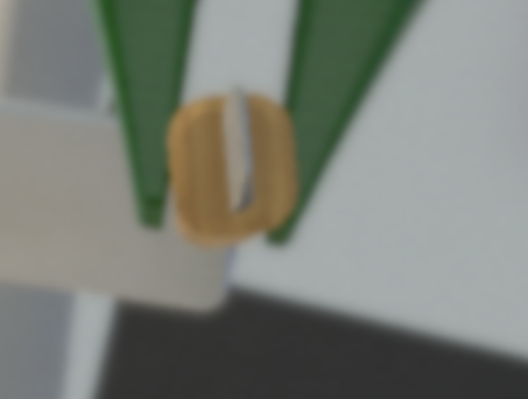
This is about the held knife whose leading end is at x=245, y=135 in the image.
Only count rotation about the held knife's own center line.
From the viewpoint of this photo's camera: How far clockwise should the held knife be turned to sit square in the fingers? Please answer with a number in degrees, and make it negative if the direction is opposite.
13
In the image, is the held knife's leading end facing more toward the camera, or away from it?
Toward
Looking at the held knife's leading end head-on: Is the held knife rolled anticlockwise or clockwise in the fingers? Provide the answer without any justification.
Anticlockwise
